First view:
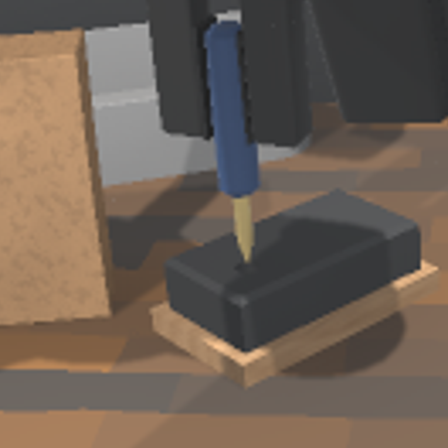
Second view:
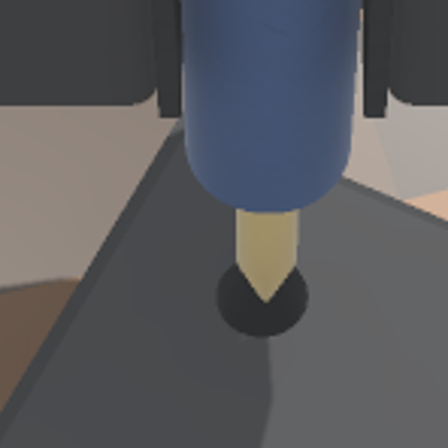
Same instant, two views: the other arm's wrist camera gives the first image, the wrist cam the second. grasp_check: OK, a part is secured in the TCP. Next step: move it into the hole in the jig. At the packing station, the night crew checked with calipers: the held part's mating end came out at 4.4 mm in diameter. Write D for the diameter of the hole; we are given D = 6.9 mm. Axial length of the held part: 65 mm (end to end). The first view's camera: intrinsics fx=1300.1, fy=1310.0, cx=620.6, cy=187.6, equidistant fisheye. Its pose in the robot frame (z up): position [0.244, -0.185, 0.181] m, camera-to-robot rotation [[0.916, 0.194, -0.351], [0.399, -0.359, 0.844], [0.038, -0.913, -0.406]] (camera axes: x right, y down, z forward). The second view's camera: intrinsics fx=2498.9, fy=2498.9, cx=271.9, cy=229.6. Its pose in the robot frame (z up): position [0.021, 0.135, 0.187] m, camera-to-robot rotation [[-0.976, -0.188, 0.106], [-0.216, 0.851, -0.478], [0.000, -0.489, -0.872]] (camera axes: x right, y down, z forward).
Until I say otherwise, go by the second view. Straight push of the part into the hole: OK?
Yes. It's lined up and straight, so push it straight in.
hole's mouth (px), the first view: (247,266)
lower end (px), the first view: (247,261)
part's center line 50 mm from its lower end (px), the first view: (230,82)
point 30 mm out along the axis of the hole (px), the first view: (238,161)
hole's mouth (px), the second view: (262,296)
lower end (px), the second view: (265,297)
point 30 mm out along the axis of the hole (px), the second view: (260,76)
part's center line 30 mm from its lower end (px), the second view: (269,75)
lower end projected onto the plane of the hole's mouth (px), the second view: (265,304)
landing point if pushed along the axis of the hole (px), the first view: (248,265)
